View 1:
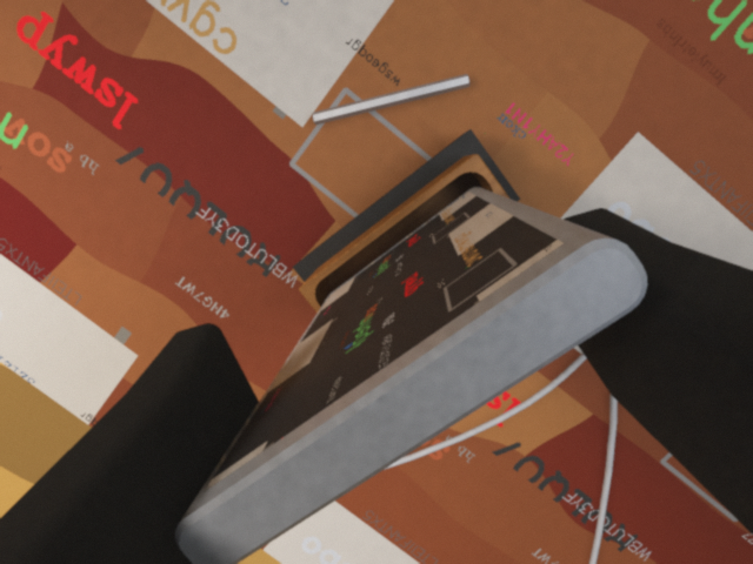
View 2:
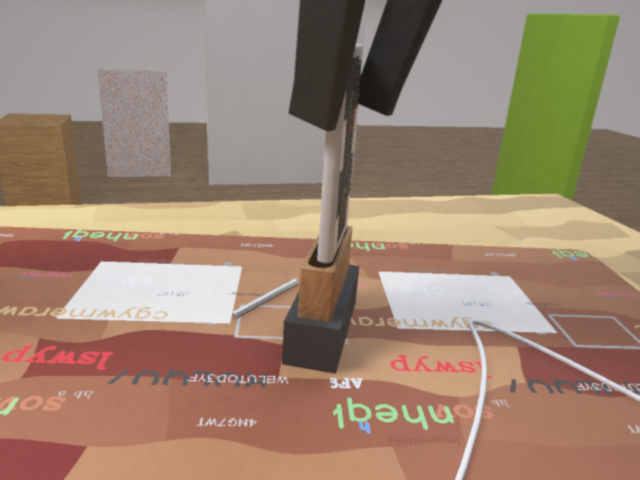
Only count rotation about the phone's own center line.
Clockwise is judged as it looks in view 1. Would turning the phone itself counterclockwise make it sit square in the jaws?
No
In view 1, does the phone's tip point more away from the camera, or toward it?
Away
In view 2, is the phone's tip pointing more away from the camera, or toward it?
Away
